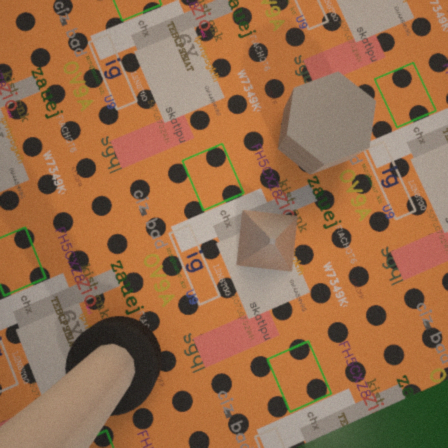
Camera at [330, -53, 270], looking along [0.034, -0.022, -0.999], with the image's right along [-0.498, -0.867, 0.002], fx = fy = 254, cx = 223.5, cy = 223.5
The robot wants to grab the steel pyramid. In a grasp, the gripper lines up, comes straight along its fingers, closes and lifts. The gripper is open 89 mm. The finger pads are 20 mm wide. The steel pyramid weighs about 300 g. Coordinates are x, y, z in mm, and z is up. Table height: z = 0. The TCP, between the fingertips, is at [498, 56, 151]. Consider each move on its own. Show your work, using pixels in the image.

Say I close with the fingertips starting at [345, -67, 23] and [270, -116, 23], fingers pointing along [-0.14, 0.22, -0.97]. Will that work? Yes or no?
Open fingertips: [228, 214] and [311, 255]
Their height above the table: 23 mm
Way in: clear.
The fingers overlap it by 7 mm from their tips.
They meet a corner or a slope.
That's too steep for friction to hold.
Answer: No

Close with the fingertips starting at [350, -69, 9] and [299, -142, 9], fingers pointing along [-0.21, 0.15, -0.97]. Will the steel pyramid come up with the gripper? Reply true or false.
Open fingertips: [227, 210] and [313, 217]
Their height above the table: 9 mm
Way in: clear.
The fingers overlap it by 1 mm from their tips.
They meet a corner or a slope.
That's too steep for friction to hold.
Answer: false
